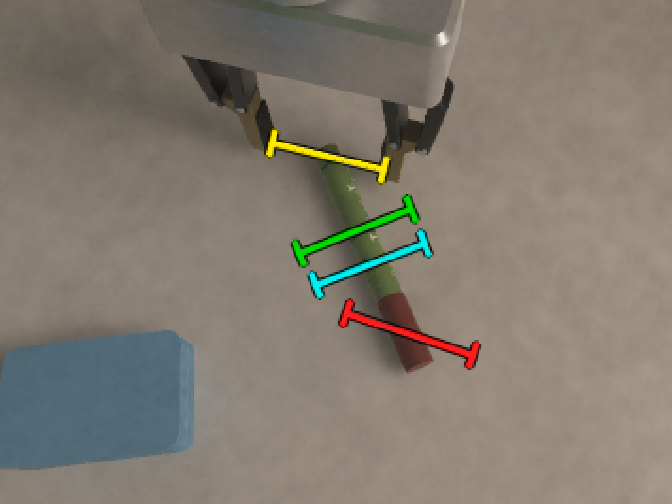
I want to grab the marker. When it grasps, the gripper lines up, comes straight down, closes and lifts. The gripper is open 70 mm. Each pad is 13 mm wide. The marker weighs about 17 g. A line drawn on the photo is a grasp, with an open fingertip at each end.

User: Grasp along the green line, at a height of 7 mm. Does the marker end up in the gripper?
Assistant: Yes.
